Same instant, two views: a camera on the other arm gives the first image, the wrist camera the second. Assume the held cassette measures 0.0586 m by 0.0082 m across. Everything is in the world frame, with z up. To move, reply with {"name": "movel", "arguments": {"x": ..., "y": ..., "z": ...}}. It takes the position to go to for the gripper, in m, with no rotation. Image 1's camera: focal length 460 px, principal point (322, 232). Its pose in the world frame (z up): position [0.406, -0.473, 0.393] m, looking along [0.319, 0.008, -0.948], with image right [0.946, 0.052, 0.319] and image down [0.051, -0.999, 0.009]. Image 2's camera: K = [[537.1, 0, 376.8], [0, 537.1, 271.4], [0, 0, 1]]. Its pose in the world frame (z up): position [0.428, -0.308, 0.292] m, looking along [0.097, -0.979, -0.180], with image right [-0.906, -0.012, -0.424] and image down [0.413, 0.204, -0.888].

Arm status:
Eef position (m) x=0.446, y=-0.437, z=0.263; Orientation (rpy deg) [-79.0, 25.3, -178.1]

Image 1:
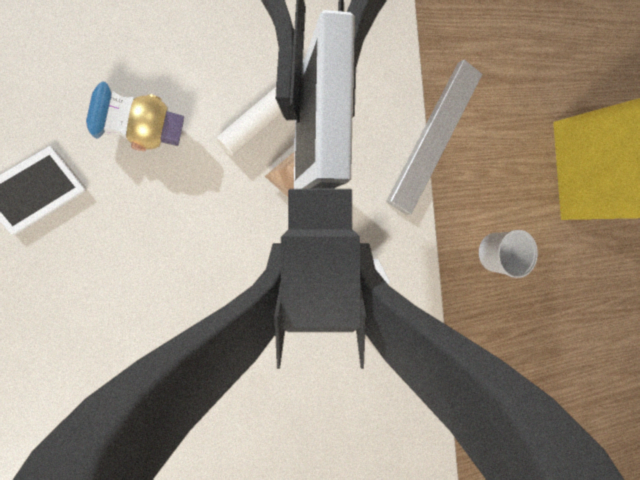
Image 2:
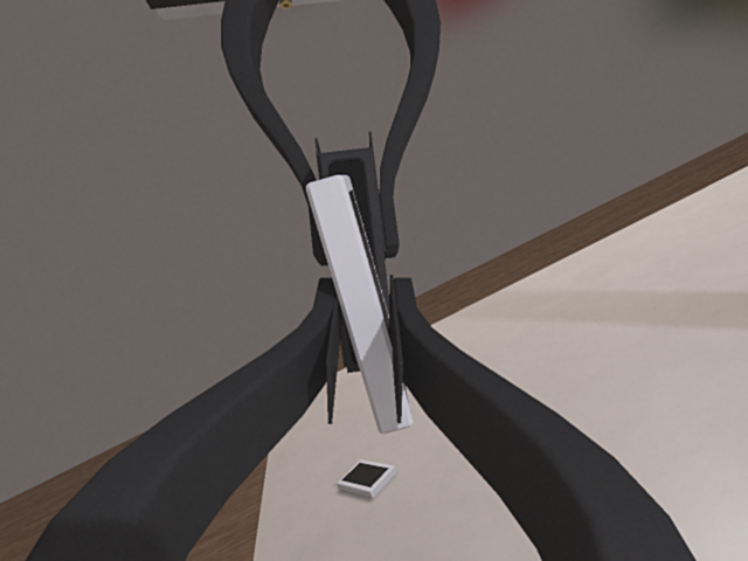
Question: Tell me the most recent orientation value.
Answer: [-79.0, 25.3, -178.1]
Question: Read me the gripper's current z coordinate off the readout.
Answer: 0.263
